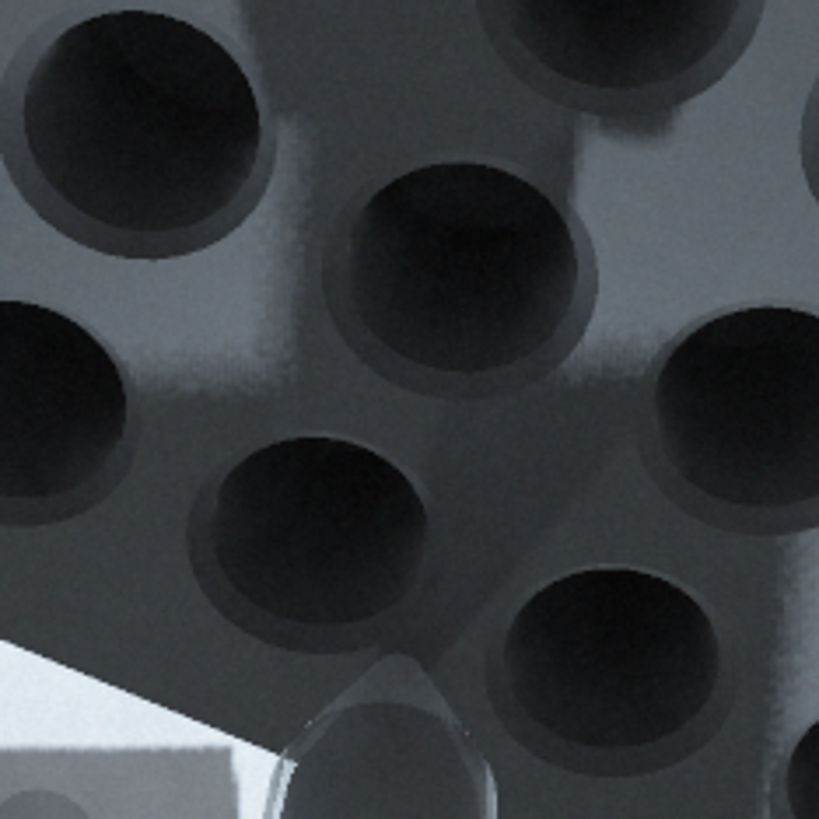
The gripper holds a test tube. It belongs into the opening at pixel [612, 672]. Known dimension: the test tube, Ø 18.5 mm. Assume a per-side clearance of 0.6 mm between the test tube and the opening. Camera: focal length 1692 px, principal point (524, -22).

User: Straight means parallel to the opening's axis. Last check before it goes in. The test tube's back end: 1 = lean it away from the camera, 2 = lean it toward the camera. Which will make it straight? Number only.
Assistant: 1
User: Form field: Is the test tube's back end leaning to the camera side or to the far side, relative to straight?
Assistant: The back end leans 5.1° to the camera side.
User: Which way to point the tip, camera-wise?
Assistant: Toward the camera.
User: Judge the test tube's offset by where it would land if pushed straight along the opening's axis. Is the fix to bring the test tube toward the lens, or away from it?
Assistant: Toward the lens, 1 mm.
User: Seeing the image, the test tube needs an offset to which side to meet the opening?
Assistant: The right
